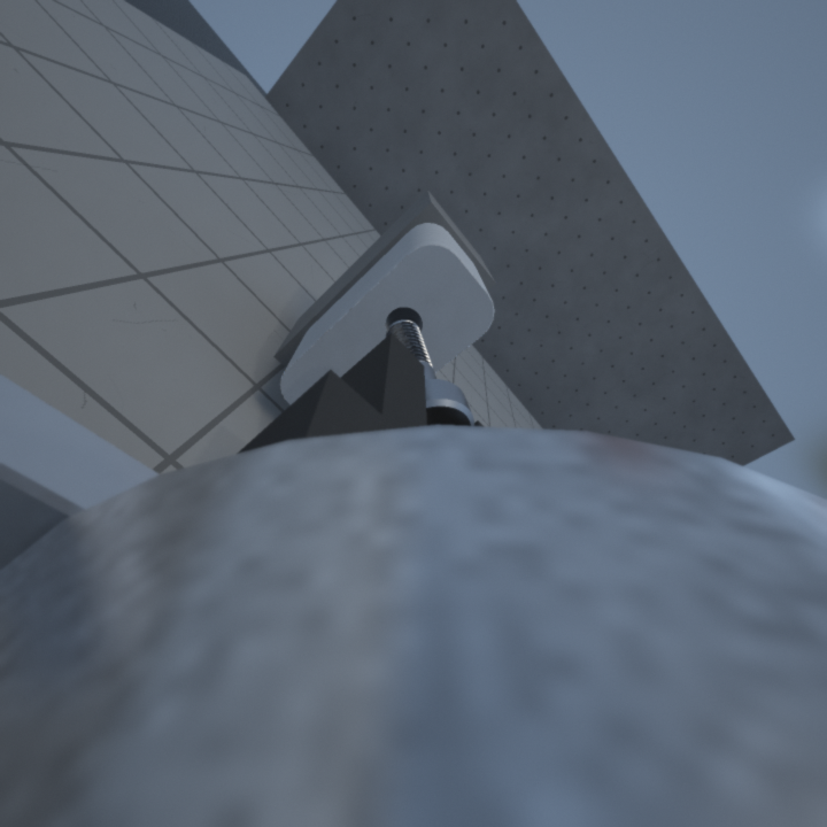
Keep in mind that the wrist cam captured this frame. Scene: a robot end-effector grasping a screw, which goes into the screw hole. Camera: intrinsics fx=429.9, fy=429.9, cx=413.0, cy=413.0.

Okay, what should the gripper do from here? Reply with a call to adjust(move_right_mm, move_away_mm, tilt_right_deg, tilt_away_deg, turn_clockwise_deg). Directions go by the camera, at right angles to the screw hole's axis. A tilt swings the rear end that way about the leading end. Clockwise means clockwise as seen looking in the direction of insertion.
adjust(0.3, 2.4, -11, -12, 0)

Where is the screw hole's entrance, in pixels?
[404, 325]

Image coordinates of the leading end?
[402, 334]

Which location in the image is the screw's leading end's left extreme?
[385, 335]

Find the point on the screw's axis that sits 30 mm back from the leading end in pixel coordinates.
[424, 408]

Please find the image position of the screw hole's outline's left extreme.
[385, 324]

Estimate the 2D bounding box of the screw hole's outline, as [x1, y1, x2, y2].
[385, 307, 422, 342]

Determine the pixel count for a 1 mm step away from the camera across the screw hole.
3.1

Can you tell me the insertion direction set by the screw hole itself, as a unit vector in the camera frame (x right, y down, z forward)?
[0.00, -0.53, 0.85]

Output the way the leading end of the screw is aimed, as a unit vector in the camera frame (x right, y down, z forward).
[-0.18, -0.69, 0.70]

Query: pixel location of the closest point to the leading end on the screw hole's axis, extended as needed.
[403, 342]

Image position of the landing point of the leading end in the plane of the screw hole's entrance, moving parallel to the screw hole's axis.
[403, 317]
